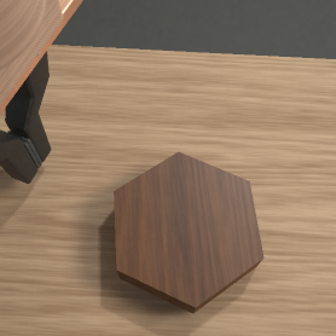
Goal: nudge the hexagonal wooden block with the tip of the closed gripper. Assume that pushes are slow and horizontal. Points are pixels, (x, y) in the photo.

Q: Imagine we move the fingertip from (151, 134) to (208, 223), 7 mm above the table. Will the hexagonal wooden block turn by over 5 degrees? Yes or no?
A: Yes
